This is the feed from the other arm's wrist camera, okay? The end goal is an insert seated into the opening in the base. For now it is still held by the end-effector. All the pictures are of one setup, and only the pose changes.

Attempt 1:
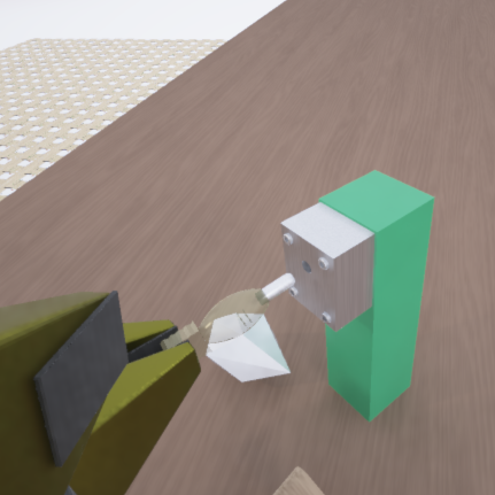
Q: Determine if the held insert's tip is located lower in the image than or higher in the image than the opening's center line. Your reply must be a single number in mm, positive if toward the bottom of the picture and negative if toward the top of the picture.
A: 1
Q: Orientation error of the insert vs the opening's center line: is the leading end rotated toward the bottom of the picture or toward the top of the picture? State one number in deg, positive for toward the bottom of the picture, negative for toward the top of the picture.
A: -2
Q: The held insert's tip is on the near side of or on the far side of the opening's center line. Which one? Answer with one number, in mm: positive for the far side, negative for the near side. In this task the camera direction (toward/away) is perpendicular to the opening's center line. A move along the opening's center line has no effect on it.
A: -2
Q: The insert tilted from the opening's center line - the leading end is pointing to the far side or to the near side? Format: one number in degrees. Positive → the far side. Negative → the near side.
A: -12
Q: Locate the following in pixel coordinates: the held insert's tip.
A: (292, 277)
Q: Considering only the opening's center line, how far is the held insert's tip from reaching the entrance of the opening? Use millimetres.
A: 10 mm

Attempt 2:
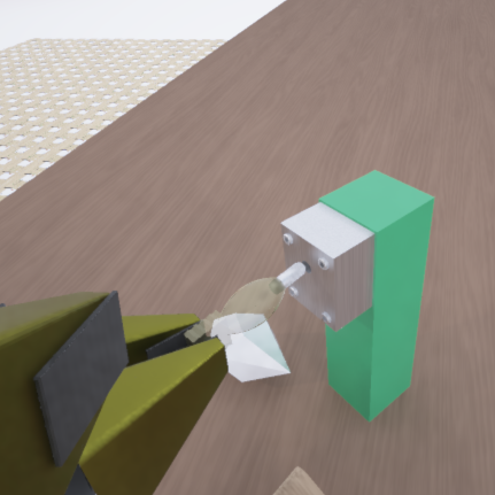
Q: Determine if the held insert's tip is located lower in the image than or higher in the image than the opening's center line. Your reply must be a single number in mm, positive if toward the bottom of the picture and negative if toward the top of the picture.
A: -1
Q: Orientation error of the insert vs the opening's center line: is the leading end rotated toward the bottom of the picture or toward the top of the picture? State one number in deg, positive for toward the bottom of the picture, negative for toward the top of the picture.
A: -6
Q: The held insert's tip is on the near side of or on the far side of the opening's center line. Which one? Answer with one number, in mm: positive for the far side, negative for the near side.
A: -3
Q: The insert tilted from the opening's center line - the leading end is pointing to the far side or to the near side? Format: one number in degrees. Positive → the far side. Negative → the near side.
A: 5
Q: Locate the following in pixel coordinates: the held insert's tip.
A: (301, 266)
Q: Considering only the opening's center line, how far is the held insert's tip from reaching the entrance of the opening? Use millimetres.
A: 4 mm

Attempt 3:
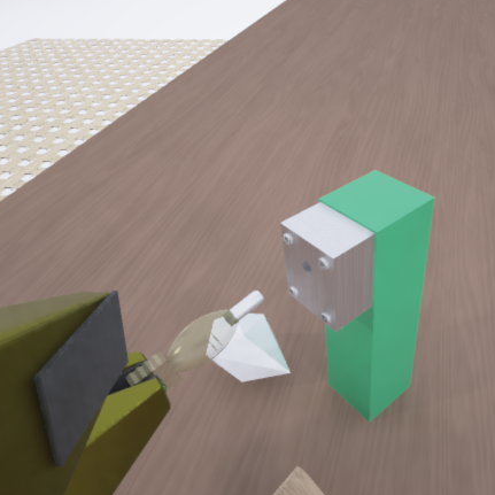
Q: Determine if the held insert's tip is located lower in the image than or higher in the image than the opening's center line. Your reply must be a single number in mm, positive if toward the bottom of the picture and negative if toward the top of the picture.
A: 0
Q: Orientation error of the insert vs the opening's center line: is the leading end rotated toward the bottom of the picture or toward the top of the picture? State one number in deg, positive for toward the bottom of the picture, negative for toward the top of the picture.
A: -7
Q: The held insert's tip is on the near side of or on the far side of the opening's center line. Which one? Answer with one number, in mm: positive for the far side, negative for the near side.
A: 0
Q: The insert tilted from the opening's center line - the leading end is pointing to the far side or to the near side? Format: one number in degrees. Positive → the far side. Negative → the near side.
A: -8
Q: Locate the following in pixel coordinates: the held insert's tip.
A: (260, 294)
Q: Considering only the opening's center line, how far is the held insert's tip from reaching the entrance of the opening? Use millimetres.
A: 25 mm

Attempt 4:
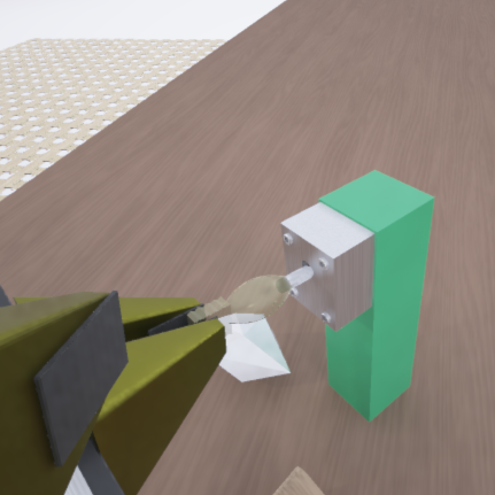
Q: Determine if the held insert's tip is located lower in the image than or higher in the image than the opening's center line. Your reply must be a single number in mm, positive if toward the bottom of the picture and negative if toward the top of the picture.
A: 2
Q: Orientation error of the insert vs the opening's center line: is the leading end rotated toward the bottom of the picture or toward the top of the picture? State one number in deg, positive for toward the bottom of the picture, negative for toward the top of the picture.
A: 3
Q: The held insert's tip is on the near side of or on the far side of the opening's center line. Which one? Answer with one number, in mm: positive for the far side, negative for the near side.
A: -2
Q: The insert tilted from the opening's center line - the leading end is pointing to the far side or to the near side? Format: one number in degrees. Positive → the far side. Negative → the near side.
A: 7
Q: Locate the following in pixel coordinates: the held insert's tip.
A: (310, 270)
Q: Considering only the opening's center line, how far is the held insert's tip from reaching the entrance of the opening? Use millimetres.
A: 0 mm

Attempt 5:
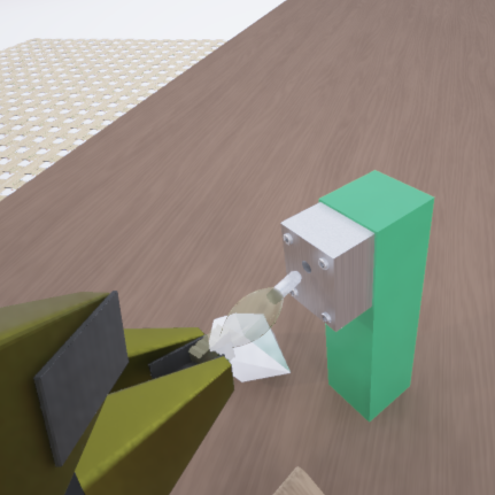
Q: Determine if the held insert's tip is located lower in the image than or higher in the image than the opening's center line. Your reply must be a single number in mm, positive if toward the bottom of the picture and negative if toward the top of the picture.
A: 1
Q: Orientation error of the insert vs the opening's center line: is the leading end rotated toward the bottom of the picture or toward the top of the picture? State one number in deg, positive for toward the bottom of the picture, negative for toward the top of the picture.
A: -10
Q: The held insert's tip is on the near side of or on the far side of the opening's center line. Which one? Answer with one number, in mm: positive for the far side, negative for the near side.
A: -1
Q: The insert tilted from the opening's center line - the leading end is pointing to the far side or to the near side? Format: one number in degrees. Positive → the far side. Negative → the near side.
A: 10
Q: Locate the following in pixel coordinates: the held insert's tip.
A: (297, 275)
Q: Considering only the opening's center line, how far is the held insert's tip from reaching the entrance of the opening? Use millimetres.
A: 6 mm

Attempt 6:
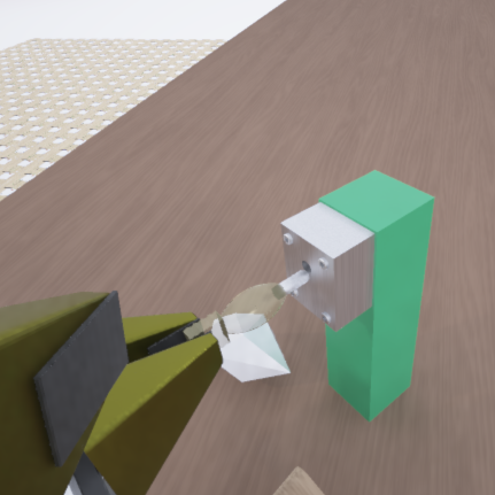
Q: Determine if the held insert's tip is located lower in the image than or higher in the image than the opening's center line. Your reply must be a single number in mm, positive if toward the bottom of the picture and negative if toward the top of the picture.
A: 3
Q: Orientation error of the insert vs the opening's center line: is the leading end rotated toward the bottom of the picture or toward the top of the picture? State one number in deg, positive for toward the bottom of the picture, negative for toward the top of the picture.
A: -1
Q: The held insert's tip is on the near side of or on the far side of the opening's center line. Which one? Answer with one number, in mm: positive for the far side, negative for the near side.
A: 3
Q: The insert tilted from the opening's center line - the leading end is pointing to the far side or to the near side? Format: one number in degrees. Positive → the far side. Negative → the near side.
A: -2
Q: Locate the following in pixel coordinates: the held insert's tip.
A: (306, 274)
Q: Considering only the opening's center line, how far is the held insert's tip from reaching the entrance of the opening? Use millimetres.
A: 0 mm
